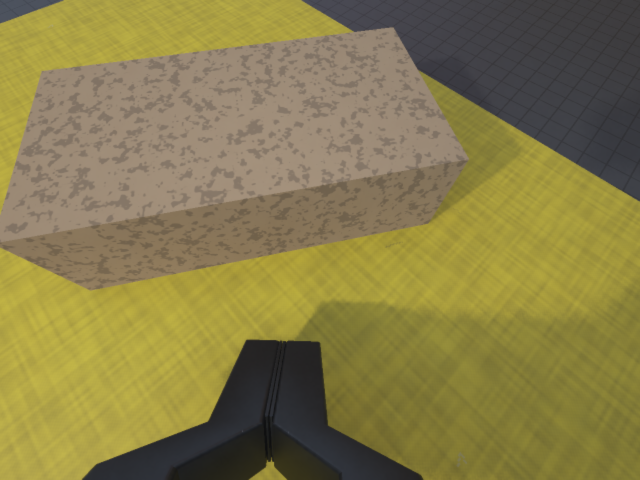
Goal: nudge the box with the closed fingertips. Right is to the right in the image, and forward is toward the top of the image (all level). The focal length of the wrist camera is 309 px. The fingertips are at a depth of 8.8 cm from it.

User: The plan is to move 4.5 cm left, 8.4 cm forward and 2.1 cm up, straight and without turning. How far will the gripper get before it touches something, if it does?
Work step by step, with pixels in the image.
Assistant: Path of the gripper's tip: (283, 361) to (160, 95)
Height above the table: 1.3 cm to 3.4 cm
After 3.6 cm, a finger hits the box at (198, 229).
Answer: About 3.6 cm

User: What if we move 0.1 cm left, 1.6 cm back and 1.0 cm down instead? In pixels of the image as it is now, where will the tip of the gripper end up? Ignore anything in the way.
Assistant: (280, 425)

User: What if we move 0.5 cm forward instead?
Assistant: (284, 342)

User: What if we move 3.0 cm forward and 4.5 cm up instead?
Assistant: (268, 175)

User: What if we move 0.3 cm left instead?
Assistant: (274, 360)
